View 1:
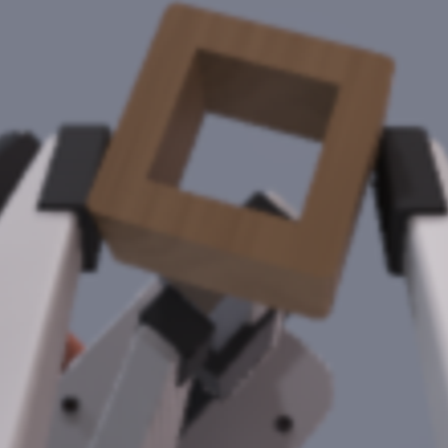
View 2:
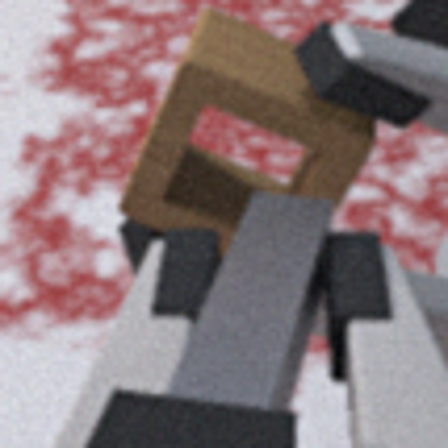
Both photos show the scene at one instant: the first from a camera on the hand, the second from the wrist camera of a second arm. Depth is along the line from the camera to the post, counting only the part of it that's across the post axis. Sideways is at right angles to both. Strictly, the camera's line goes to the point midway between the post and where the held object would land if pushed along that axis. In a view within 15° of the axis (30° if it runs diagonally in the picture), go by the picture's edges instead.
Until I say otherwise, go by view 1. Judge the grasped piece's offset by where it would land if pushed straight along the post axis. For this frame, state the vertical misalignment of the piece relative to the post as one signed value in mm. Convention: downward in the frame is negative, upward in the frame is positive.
+8 mm
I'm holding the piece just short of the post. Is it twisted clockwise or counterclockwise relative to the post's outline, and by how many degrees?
Counterclockwise, 24 degrees.
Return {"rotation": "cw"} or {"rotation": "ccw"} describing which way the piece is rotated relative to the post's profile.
{"rotation": "ccw"}
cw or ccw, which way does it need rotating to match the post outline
cw
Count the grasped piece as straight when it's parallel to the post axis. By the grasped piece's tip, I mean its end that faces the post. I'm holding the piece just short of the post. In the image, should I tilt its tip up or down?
Up
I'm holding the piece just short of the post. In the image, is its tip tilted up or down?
Down
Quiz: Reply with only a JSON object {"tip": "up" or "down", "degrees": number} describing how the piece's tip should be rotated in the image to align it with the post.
{"tip": "up", "degrees": 8}
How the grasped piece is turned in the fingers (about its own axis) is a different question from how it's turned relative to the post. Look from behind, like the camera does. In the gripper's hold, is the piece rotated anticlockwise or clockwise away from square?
It's rotated clockwise by 17 degrees.
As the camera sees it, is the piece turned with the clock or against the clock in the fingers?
with
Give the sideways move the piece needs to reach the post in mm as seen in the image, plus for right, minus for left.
-7 mm
